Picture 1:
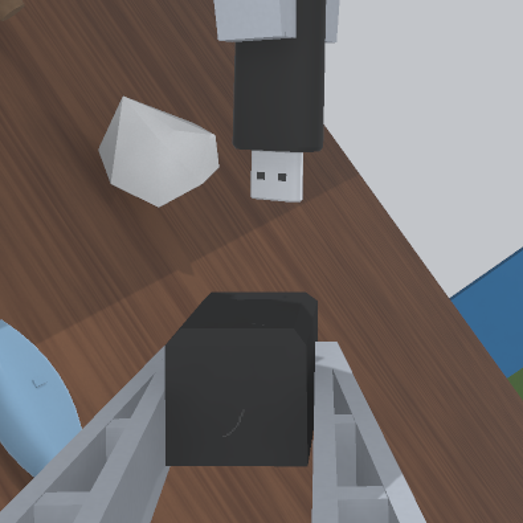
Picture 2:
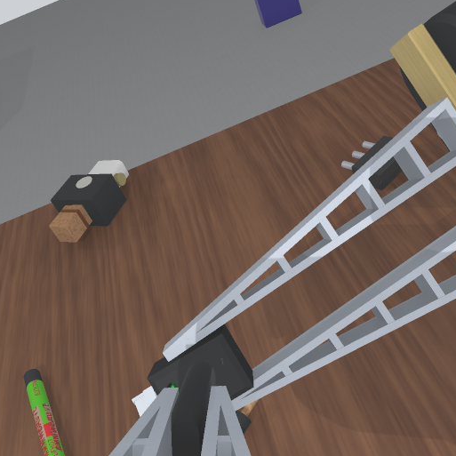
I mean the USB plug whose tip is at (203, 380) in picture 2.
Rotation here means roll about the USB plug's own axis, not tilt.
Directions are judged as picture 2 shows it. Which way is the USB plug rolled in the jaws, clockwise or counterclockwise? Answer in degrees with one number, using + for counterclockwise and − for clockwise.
0
